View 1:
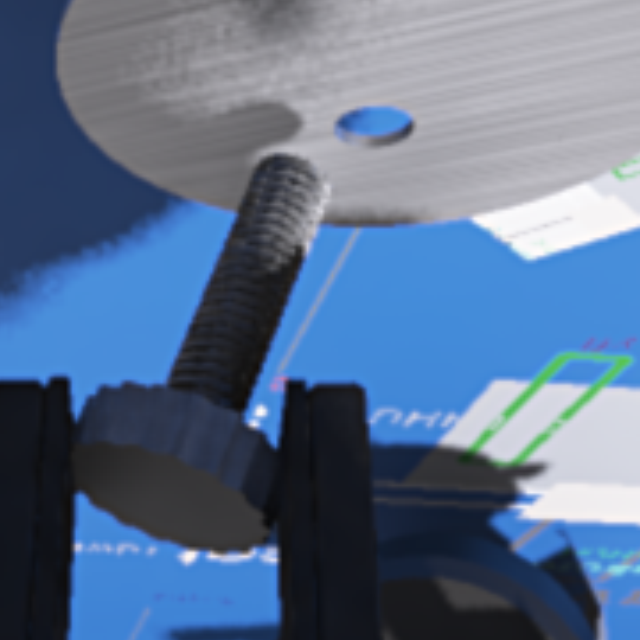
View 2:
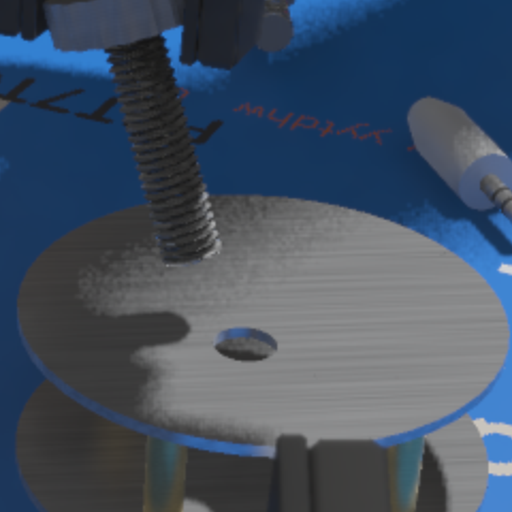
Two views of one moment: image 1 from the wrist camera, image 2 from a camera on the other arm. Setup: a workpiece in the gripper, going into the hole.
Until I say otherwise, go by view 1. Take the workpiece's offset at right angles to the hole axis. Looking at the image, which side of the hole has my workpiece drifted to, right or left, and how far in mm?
Left, 8 mm
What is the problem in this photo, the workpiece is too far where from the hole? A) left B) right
A
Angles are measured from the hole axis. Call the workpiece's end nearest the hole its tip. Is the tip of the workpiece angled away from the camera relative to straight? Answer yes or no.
yes
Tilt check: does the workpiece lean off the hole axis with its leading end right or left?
Right
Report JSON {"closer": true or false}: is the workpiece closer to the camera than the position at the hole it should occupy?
{"closer": true}
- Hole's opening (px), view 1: [373, 127]
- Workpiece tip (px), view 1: [294, 177]
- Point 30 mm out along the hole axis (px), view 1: [387, 402]
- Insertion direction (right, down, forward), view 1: [0.00, -0.91, 0.42]
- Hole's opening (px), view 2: [245, 344]
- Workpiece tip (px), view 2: [192, 255]
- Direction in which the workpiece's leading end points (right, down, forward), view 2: [0.25, 0.91, 0.33]
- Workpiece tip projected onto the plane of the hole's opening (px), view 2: [188, 314]
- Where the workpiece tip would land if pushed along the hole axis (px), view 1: [293, 101]
